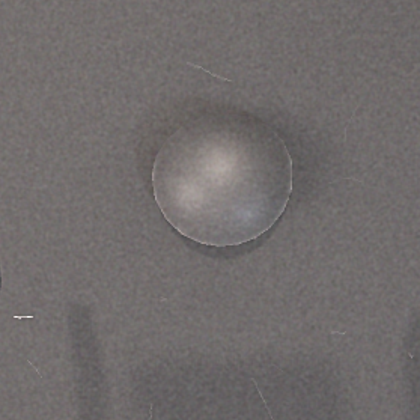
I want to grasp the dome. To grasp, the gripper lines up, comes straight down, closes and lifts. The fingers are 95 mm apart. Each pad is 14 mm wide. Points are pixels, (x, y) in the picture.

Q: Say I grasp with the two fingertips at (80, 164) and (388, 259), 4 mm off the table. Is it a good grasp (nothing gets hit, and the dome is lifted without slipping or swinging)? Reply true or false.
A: true
